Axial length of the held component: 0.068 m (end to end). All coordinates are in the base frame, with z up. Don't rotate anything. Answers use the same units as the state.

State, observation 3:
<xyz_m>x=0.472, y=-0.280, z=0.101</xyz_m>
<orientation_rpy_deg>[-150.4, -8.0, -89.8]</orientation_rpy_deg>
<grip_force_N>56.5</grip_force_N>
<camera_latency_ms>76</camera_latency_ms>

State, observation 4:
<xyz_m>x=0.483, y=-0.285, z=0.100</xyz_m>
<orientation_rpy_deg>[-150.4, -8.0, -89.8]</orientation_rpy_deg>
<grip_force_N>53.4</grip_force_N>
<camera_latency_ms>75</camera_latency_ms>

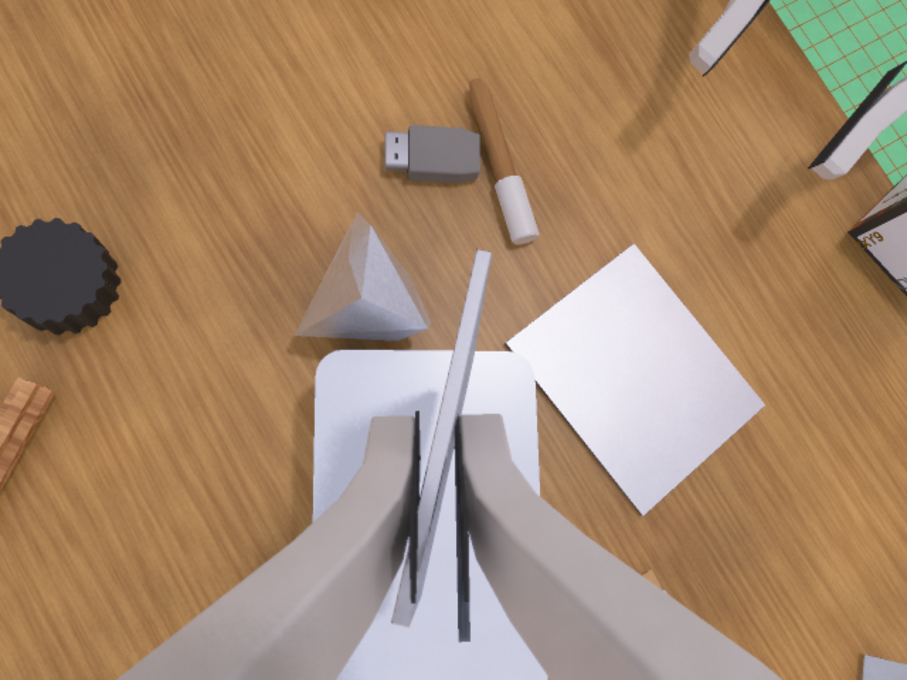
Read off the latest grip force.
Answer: 53.4 N
